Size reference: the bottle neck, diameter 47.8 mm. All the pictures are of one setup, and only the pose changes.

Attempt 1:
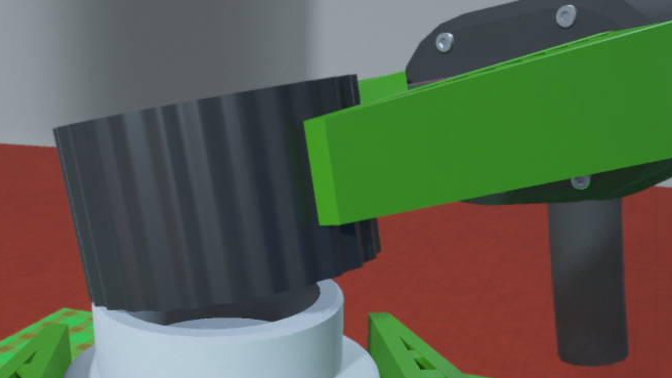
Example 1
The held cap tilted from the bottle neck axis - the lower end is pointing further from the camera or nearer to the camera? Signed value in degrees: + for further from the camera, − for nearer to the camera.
-7
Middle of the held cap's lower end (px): (234, 269)
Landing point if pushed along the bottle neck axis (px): (235, 297)

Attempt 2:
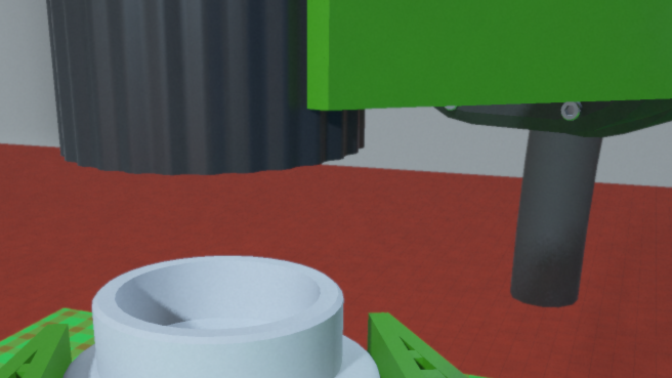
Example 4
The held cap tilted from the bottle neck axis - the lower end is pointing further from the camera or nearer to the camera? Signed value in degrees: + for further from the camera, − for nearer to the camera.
0
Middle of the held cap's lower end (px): (213, 145)
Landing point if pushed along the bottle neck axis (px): (217, 290)

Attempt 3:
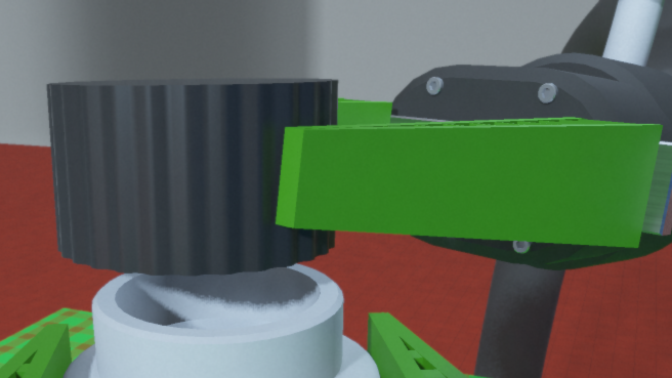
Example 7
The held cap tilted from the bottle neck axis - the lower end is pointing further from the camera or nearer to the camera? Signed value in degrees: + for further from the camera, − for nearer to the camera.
-4
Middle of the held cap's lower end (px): (197, 242)
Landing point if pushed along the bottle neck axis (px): (199, 278)

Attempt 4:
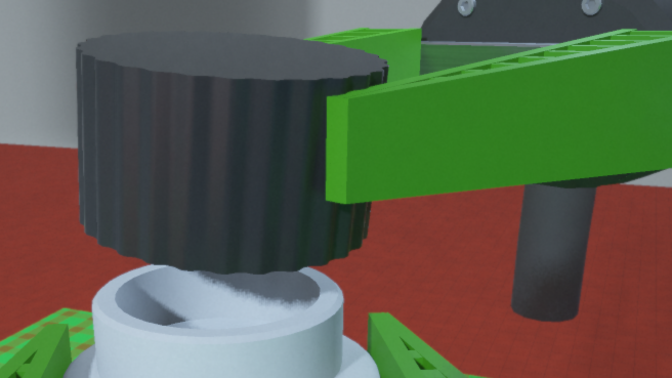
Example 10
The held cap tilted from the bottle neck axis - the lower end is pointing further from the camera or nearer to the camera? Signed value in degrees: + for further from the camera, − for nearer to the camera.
5
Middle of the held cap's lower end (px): (224, 218)
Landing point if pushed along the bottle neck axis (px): (226, 285)

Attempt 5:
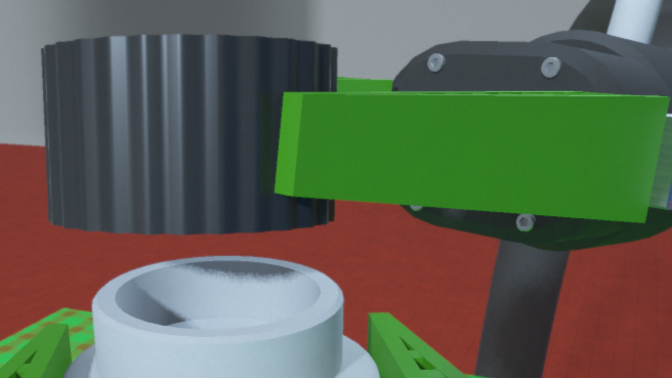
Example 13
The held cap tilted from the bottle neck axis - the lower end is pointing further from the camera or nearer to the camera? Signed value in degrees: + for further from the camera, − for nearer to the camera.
-9
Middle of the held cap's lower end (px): (192, 218)
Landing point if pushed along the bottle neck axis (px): (195, 283)

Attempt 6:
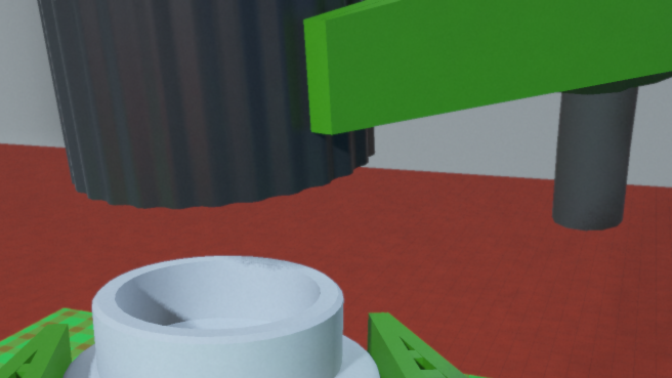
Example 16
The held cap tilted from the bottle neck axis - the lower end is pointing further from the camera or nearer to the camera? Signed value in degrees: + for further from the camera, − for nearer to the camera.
5
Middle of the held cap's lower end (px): (222, 159)
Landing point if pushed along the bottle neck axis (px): (226, 293)

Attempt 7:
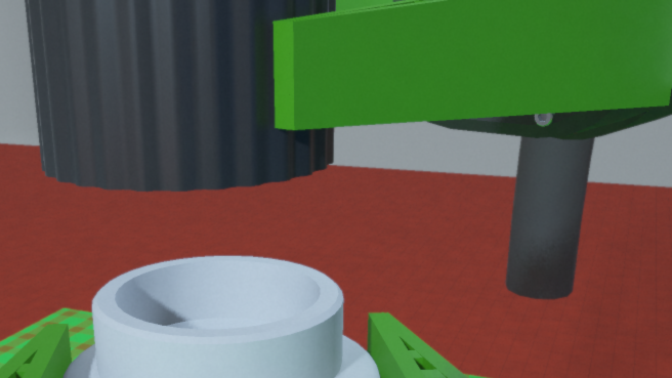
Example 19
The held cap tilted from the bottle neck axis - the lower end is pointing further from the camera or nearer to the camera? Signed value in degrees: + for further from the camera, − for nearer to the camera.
0
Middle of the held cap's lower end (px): (189, 160)
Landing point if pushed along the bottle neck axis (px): (194, 283)

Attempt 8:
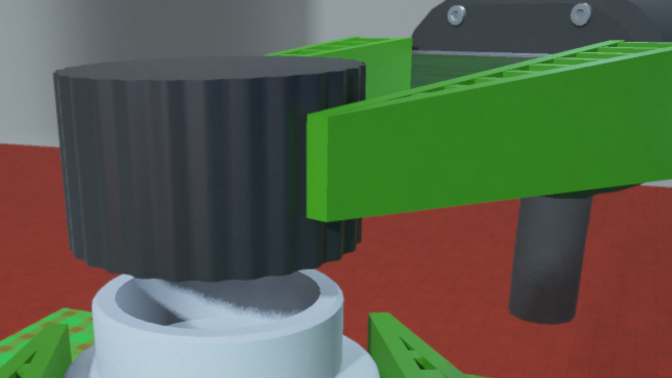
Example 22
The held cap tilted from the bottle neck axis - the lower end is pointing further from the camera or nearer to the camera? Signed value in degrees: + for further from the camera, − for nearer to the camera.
0
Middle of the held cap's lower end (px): (215, 236)
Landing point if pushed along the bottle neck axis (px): (217, 290)
